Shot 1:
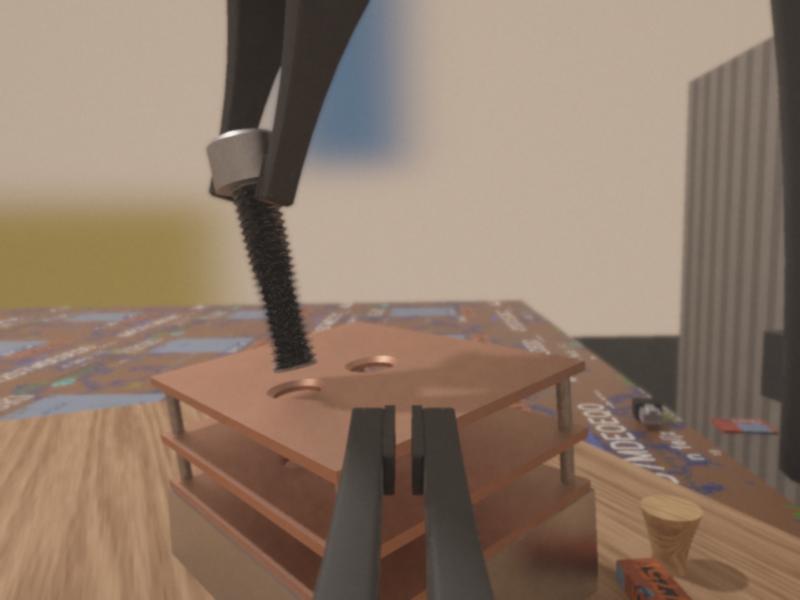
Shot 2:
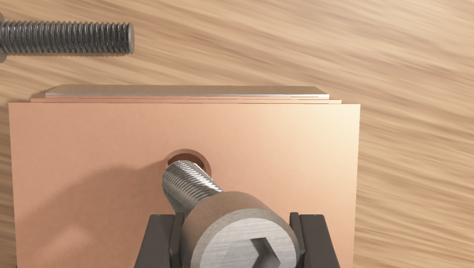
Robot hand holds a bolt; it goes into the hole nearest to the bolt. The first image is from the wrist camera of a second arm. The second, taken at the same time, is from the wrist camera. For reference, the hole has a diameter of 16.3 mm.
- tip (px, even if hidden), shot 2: [182, 180]

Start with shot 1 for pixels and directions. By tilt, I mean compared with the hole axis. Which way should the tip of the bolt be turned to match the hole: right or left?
Left

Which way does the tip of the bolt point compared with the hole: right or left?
Right
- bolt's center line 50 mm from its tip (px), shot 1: [262, 223]
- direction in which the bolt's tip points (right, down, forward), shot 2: [-0.29, -0.14, 0.95]
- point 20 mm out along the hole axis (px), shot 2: [183, 187]
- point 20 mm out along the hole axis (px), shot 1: [288, 331]
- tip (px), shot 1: [296, 367]

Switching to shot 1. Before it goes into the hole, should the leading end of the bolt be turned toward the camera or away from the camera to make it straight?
away

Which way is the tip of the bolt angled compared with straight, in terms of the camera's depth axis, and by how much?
Toward the camera, 11°
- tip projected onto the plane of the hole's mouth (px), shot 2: [182, 175]

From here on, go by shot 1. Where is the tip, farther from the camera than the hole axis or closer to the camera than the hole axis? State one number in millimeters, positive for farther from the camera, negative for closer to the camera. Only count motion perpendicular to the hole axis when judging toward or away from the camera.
-1
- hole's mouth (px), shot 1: [296, 388]
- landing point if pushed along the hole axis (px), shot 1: [299, 388]
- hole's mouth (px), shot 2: [185, 174]
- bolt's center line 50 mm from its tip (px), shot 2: [215, 223]
